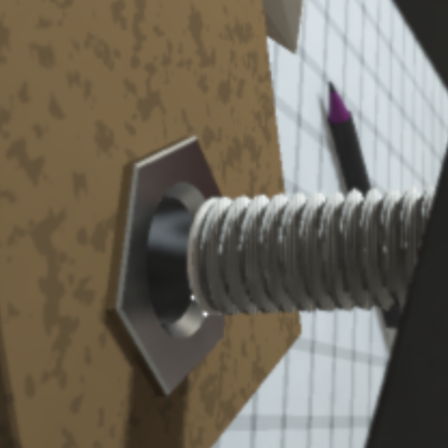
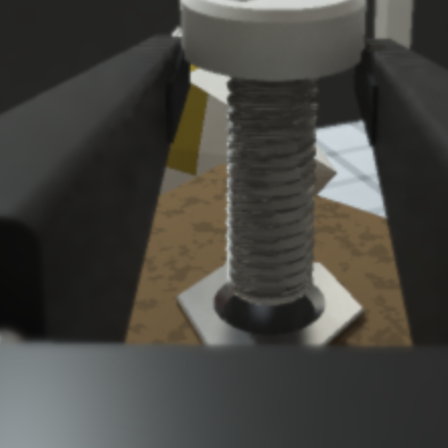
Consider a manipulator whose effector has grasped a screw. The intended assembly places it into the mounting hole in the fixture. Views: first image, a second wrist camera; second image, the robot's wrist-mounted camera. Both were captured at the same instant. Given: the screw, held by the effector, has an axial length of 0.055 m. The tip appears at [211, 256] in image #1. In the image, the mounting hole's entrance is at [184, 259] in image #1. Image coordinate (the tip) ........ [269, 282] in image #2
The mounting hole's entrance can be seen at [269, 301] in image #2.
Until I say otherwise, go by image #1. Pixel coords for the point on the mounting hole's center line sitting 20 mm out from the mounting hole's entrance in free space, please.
[330, 253]
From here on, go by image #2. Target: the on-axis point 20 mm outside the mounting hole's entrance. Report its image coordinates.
[270, 202]
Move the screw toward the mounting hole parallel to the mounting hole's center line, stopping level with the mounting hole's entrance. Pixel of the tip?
[269, 300]
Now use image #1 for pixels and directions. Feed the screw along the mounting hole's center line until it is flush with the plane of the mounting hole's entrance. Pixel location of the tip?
[185, 257]
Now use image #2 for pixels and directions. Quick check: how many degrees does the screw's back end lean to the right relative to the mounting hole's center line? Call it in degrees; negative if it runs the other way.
0
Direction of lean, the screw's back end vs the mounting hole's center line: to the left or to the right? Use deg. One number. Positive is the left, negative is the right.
0
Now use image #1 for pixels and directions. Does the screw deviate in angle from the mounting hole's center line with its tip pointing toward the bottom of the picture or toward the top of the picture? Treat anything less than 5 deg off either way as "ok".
ok
